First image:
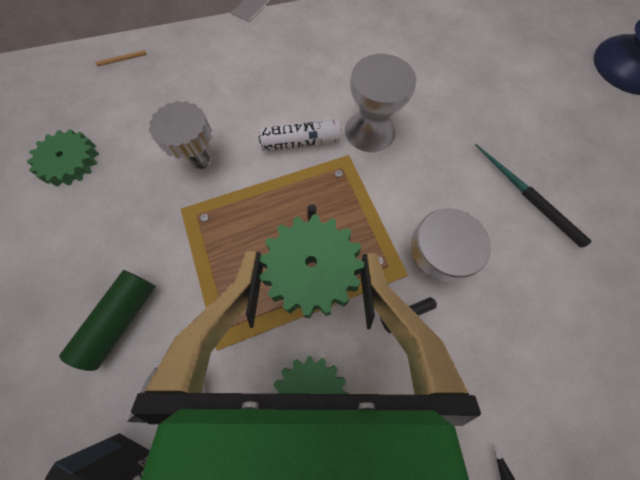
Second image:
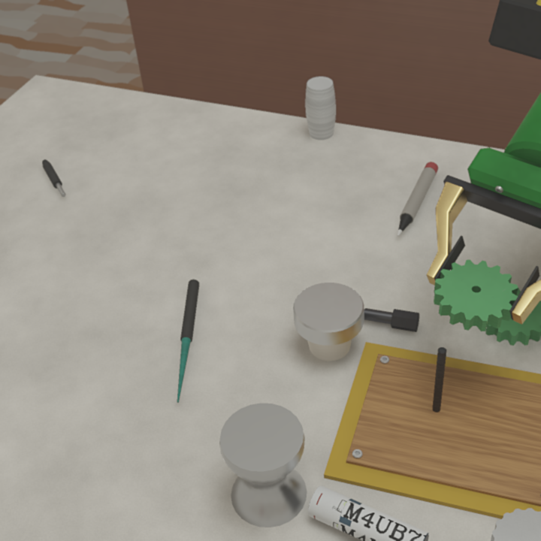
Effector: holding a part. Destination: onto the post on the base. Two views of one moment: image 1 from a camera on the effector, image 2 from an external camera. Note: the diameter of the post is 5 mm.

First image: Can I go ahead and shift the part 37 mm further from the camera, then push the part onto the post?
No. Swing the part's tail end 3 degrees to the right and 4 degrees nearer to the camera, pivoting on its bottom. Then make that move, and guide it straight on.

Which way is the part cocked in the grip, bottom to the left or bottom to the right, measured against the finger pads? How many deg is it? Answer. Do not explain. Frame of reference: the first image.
right, 4 degrees
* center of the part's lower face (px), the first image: [312, 267]
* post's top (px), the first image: [311, 207]
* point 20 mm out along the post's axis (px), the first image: [311, 190]
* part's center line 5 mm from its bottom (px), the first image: [311, 264]
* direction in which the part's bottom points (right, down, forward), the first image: [0.03, 0.39, 0.92]
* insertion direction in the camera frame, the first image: [-0.02, 0.33, 0.94]
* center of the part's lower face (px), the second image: [474, 299]
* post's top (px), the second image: [442, 349]
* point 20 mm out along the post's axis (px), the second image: [444, 325]
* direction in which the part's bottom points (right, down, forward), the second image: [0.07, 0.68, 0.73]
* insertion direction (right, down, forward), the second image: [0.07, 0.74, 0.67]
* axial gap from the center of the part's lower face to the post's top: 10 mm
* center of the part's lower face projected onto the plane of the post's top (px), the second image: [472, 311]
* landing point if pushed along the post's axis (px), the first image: [312, 272]
